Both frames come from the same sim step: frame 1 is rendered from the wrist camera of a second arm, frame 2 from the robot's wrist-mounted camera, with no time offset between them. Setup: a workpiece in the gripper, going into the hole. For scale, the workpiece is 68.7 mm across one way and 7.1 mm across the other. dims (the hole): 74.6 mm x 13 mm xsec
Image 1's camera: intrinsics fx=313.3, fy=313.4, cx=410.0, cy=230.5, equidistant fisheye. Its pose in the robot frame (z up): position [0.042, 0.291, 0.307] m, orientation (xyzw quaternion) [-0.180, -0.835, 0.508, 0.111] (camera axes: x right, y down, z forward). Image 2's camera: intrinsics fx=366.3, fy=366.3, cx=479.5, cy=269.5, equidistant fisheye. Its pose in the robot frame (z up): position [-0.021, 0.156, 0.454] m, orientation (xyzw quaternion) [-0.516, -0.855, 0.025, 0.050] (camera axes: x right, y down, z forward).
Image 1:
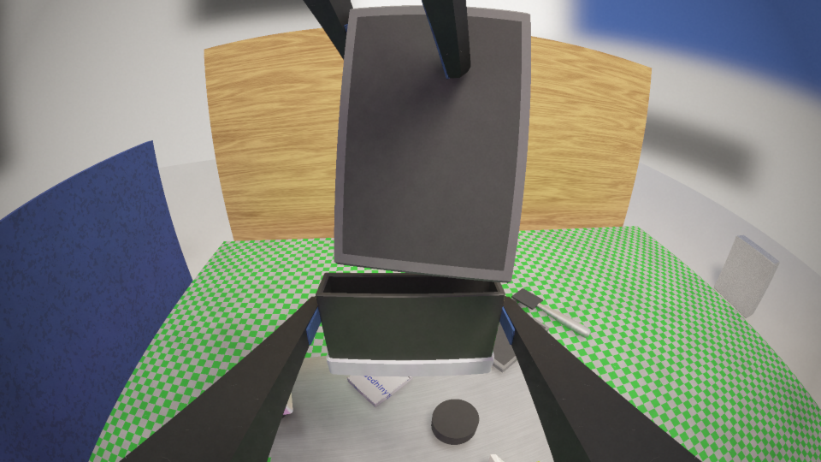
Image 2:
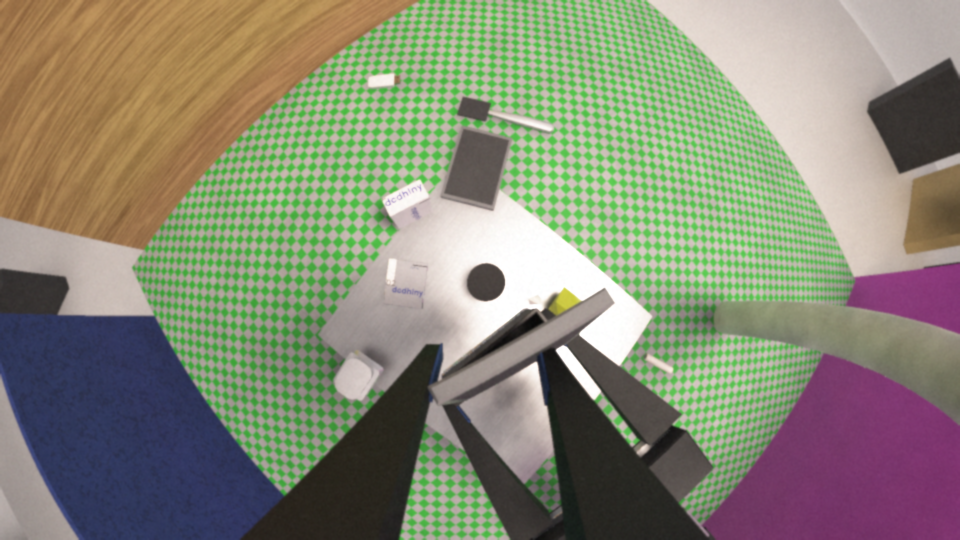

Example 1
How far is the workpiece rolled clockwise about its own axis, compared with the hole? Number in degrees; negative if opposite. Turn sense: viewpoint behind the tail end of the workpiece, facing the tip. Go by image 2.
10
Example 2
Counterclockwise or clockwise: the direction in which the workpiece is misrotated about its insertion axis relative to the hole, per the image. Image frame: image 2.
clockwise
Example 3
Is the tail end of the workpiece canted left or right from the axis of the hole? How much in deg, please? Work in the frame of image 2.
Left, 5 deg
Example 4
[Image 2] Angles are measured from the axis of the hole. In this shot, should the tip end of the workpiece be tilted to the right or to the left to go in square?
It should be tilted to the left.
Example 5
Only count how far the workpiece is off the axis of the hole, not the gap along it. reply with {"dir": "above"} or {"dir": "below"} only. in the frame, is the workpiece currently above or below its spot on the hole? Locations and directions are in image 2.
{"dir": "below"}
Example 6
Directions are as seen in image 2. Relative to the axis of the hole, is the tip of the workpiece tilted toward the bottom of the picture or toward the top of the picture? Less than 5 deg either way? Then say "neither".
Down
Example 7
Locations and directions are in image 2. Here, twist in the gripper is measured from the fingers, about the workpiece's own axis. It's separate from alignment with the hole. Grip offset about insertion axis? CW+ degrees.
-31°
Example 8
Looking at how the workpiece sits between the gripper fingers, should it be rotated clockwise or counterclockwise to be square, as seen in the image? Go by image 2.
Clockwise
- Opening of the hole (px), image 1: [410, 283]
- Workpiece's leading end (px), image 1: [421, 272]
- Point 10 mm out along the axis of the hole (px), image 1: [410, 264]
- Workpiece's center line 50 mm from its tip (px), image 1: [431, 139]
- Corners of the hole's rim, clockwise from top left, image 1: [328, 275], [491, 274], [498, 290], [322, 291]
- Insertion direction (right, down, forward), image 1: [0.00, 0.91, 0.42]
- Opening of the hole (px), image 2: [496, 357]
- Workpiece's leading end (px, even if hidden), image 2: [513, 368]
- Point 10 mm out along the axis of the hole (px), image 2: [498, 359]
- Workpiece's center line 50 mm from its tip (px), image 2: [517, 360]
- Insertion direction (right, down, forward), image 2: [-0.03, 0.13, 0.99]
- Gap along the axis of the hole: 12.0 mm
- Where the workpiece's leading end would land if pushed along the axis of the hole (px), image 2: [511, 365]
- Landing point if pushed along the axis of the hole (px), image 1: [420, 297]
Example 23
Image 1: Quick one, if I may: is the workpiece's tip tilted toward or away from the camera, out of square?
Toward
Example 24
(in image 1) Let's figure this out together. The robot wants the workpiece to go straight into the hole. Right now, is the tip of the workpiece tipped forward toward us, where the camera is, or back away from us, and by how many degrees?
Forward toward us, 12 degrees.
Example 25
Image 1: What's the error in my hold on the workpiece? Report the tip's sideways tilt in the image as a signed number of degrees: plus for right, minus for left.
-3°
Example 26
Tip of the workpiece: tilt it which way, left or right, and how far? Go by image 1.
3° to the right
